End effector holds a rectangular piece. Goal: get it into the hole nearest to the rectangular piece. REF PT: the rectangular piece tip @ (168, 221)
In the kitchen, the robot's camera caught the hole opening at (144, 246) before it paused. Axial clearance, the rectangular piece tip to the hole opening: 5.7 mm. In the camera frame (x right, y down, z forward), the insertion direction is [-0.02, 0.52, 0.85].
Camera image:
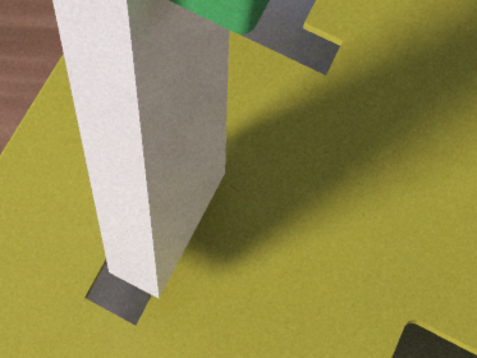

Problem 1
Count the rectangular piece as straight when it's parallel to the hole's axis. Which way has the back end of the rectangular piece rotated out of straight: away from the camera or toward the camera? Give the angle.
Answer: Away from the camera, 3°

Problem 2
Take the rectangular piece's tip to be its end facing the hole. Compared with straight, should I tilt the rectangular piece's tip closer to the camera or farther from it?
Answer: Farther from the camera.

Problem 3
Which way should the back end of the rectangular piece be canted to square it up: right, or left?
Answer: It should be canted right.

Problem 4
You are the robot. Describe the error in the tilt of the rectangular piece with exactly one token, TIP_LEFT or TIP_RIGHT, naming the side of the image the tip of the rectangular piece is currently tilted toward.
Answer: TIP_RIGHT

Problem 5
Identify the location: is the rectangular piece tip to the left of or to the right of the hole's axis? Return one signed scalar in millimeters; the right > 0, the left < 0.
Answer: 4

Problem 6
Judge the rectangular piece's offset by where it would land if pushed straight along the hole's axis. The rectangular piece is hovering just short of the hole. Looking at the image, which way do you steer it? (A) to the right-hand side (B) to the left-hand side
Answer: B

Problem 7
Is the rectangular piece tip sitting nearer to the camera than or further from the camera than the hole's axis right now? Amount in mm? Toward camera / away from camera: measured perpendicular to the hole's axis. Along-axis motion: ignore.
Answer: 2 mm further

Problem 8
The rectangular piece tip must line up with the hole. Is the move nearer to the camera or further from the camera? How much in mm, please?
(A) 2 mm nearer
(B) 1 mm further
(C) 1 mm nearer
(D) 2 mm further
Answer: A

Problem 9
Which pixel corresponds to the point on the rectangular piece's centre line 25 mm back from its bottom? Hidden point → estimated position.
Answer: (163, 157)

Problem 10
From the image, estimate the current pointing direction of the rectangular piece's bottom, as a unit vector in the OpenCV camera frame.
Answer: [0.02, 0.57, 0.82]

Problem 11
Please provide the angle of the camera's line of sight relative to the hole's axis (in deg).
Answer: 16

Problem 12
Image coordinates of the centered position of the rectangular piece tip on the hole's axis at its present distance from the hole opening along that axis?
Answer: (144, 235)

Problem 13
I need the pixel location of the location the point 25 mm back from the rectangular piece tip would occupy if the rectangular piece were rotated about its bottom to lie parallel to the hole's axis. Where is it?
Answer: (169, 166)
